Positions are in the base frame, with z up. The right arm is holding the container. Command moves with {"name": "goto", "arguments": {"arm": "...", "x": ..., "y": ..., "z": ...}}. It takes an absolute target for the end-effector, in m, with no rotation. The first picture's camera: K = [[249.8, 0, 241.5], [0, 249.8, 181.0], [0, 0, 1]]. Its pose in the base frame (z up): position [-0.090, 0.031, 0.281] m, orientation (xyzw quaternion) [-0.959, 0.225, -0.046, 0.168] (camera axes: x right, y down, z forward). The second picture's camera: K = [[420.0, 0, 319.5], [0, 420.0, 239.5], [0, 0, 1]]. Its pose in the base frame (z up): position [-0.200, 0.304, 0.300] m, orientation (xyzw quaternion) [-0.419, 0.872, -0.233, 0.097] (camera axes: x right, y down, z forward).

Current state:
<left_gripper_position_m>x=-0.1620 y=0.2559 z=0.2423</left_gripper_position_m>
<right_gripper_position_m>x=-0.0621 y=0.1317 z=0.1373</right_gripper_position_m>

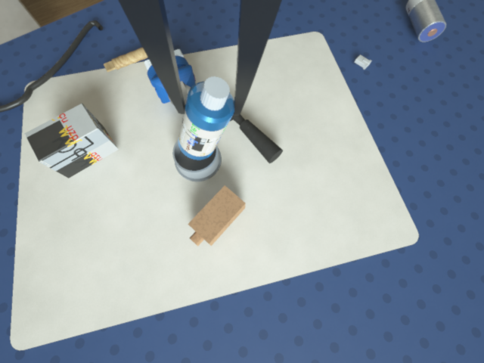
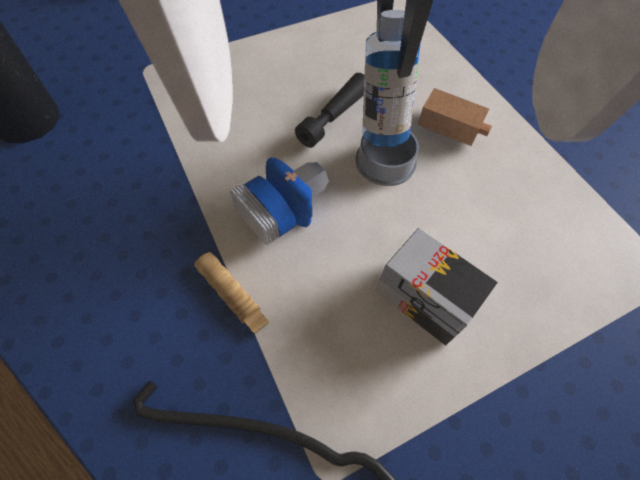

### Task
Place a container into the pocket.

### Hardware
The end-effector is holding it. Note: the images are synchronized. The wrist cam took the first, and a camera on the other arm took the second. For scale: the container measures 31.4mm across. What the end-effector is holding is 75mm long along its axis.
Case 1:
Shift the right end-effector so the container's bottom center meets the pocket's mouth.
{"name": "goto", "arguments": {"arm": "right", "x": -0.0654, "y": 0.1292, "z": 0.1304}}
